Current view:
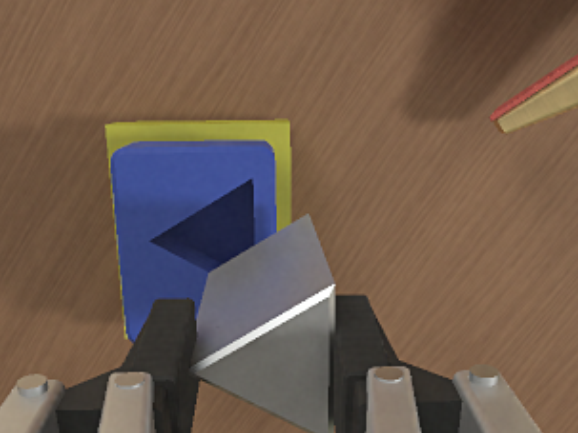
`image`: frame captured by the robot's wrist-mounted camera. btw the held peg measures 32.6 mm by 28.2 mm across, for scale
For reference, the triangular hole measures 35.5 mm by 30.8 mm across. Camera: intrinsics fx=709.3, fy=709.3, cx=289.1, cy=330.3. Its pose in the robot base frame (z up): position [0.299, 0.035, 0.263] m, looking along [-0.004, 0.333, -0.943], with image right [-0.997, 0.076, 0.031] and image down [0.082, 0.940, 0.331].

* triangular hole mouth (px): (219, 239)
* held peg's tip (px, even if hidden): (275, 270)
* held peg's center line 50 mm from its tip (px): (280, 328)
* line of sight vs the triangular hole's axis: 13 degrees
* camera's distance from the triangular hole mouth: 21.0 cm
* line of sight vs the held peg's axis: 15 degrees

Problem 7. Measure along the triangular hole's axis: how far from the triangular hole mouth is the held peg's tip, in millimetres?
Unclear when looking along the axis: roughly 0 to 15 mm. A look from the side would help.
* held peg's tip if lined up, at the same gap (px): (217, 246)
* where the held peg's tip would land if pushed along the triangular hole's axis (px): (275, 262)
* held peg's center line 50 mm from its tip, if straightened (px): (278, 328)

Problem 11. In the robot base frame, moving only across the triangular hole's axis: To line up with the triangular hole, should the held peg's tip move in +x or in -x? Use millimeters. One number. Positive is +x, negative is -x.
16

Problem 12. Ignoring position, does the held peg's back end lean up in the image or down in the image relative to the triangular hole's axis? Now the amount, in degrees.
0 degrees

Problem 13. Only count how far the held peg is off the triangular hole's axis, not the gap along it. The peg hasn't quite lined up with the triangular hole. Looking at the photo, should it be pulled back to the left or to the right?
It should be pulled back to the left.

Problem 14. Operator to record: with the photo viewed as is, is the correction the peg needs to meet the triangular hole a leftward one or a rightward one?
Leftward

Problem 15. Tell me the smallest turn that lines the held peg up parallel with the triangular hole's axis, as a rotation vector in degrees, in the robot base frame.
[0, 1, 0]

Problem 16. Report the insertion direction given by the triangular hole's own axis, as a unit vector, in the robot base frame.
[0.00, 0.00, -1.00]

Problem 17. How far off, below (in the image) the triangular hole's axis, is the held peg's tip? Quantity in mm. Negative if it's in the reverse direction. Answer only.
7

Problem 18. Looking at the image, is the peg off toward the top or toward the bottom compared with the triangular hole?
It's off toward the bottom of the image.
